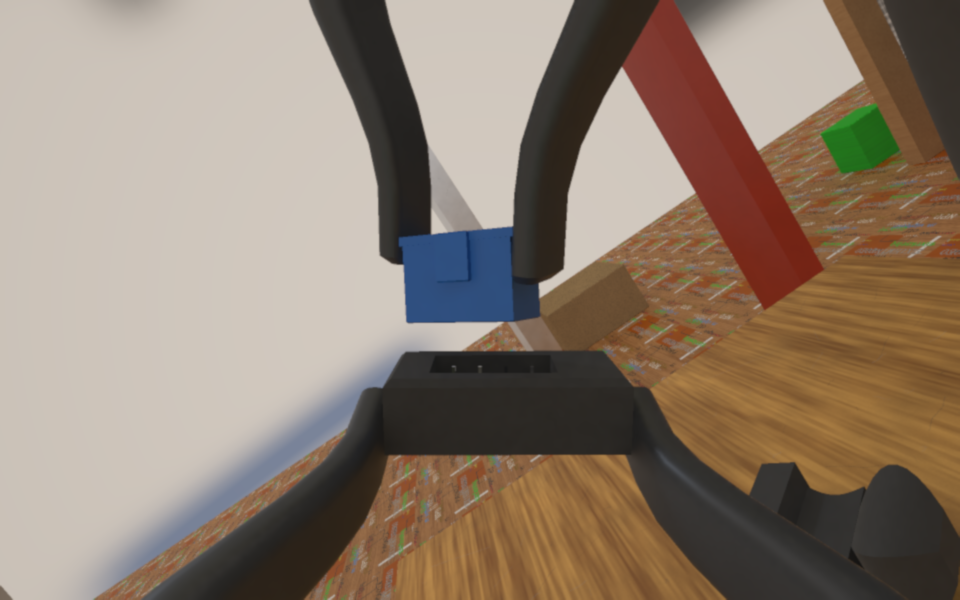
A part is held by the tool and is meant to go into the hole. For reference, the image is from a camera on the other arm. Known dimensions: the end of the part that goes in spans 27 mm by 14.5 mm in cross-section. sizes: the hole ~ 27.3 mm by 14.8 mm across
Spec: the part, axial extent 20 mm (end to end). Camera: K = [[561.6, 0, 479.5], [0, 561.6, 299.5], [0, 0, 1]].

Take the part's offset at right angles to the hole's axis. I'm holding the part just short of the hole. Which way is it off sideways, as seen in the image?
Left.
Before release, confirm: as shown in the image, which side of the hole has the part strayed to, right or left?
Left
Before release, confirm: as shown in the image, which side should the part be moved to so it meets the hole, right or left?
Right
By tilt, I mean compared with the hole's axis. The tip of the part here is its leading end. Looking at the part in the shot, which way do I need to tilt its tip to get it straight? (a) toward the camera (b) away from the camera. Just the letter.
b
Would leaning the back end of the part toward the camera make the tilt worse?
No
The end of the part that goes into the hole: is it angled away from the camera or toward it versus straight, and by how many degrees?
Toward the camera, 8°
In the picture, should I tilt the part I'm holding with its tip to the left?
Yes
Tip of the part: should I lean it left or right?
Left.
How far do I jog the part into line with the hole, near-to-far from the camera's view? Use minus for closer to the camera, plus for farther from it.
-3.6 mm
